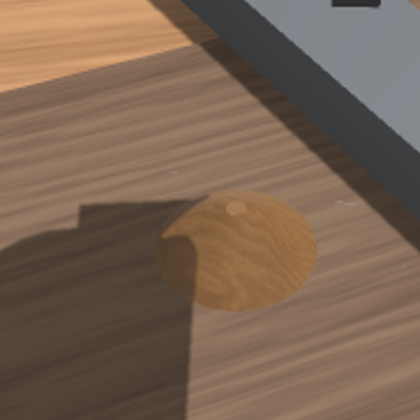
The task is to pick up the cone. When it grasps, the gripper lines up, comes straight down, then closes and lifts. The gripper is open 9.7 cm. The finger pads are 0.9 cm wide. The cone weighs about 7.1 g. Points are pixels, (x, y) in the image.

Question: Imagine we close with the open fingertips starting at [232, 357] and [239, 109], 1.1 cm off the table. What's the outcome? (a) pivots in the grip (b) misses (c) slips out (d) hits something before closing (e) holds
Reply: c
